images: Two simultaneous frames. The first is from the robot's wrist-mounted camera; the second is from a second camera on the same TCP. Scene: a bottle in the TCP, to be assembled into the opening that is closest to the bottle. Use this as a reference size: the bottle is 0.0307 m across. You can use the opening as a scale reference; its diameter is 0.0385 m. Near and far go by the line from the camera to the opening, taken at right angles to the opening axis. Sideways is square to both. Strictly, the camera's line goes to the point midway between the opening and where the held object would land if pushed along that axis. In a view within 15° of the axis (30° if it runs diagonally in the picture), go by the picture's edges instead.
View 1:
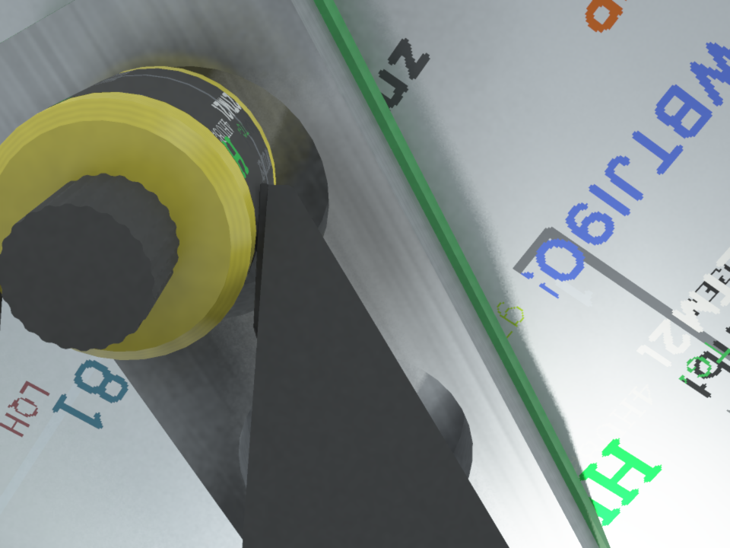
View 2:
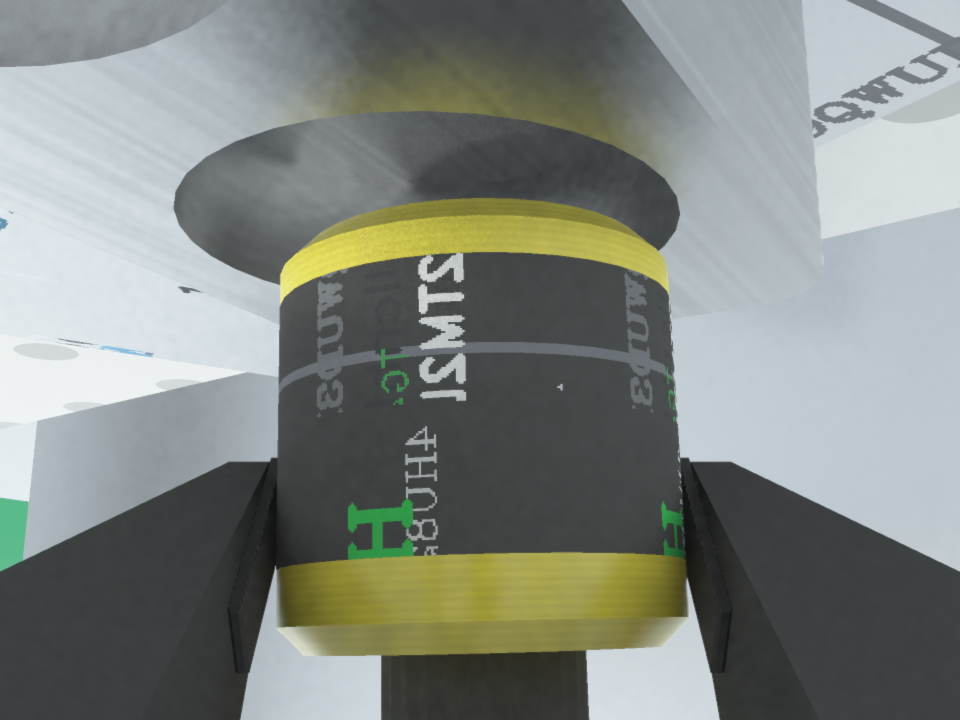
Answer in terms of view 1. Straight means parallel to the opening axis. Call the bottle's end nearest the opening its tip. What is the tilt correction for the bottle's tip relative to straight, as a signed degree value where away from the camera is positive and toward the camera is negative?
-2°
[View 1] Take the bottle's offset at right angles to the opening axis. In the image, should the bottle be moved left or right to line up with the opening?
Right
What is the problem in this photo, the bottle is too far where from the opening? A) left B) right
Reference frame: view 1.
A
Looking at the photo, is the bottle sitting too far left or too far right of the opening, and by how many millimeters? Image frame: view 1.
Too far left, 5 mm
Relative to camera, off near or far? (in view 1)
Near
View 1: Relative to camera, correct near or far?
Far
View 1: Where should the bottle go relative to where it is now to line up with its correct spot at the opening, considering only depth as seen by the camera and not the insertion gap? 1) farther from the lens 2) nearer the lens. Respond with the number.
1
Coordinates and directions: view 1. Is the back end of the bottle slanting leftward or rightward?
It slants leftward.
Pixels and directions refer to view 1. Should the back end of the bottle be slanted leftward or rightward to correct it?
It should be slanted rightward.
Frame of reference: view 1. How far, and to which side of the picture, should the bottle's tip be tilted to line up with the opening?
3° to the left
